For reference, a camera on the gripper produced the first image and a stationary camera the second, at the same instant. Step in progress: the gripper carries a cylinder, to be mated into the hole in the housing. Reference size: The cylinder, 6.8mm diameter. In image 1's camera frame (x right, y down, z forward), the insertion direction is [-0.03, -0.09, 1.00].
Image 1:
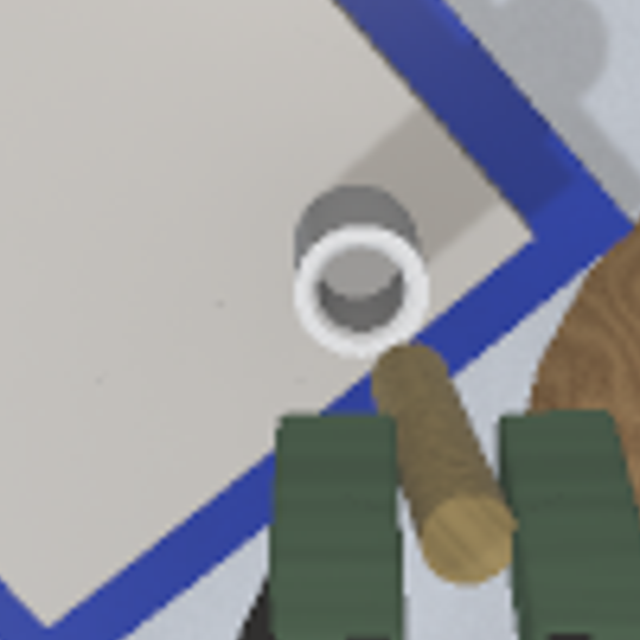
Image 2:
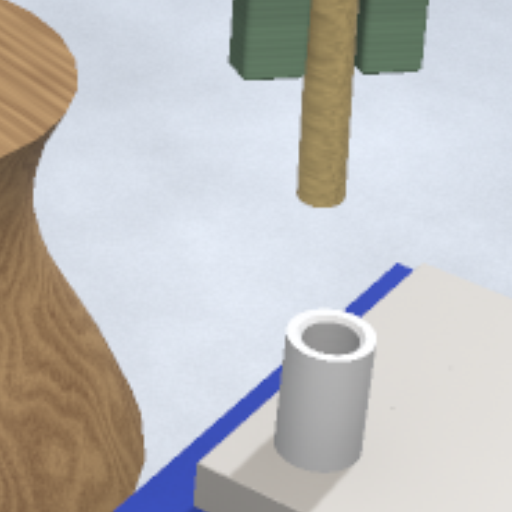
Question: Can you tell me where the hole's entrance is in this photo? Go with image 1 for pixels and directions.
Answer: (361, 291)
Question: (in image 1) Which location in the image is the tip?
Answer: (409, 379)
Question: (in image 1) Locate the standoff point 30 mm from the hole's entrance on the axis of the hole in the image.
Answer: (373, 382)
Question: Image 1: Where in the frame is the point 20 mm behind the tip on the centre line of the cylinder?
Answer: (436, 453)
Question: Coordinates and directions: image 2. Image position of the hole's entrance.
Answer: (331, 334)
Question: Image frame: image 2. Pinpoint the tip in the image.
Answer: (321, 194)
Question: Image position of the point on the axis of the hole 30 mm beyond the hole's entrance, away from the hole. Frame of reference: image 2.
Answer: (353, 155)
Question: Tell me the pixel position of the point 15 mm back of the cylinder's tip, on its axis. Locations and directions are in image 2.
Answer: (326, 102)
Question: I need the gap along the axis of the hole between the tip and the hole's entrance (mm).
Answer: 23
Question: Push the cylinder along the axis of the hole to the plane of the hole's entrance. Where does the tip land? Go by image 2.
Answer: (305, 329)
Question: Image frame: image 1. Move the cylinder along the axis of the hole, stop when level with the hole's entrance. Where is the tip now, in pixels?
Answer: (396, 312)
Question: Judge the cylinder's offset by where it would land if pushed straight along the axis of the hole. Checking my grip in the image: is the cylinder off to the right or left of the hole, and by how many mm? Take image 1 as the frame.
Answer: Right, 3 mm
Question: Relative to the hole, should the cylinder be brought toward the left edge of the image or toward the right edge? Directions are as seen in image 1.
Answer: It should be brought toward the left edge.
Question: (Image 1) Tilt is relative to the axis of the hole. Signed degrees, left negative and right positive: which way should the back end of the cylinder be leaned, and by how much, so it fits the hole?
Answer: -3°
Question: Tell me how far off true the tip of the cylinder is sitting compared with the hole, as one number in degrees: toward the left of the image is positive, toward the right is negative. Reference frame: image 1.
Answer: 3°
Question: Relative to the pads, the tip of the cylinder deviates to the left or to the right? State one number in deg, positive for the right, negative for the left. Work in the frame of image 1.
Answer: -4
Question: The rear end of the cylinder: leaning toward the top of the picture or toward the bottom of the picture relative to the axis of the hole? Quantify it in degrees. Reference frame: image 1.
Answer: 0 degrees
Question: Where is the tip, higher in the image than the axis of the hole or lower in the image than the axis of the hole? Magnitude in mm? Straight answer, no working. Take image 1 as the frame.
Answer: 2 mm lower
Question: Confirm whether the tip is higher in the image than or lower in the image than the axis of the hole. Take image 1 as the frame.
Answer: Lower
